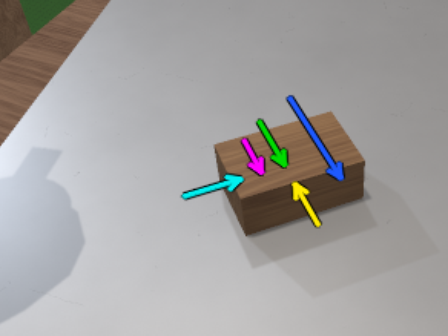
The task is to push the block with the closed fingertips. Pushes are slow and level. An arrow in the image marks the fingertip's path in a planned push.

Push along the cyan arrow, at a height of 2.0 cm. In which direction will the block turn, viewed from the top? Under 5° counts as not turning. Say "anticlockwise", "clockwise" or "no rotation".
no rotation
